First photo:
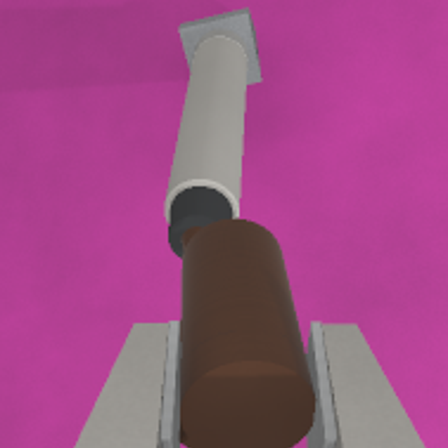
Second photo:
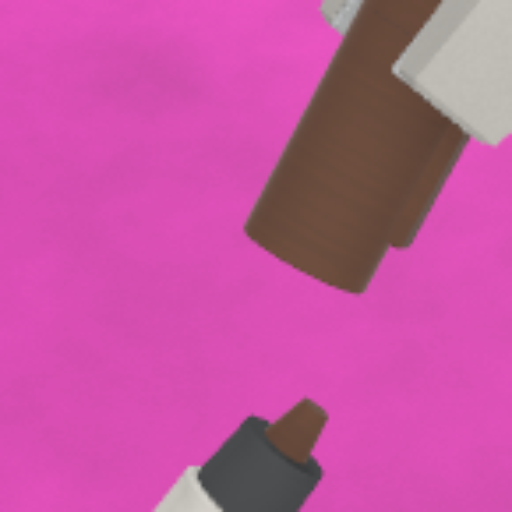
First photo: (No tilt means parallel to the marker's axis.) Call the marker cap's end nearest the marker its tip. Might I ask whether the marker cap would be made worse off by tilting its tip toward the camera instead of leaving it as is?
No
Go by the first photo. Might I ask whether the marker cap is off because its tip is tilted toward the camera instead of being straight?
No
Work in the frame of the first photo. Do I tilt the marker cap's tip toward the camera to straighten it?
Yes.
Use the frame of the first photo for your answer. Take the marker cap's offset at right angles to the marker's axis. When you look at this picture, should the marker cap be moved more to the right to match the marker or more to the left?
left
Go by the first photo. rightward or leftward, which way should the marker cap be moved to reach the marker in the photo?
leftward
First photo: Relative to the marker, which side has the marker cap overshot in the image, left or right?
Right
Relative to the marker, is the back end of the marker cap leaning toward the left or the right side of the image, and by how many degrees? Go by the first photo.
Toward the right side, 4 degrees
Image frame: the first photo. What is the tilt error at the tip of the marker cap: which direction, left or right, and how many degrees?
Left, 4°
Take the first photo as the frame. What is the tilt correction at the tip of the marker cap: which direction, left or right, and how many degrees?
Right, 4°
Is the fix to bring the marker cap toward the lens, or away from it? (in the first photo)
Away from the lens, 12.5 mm.
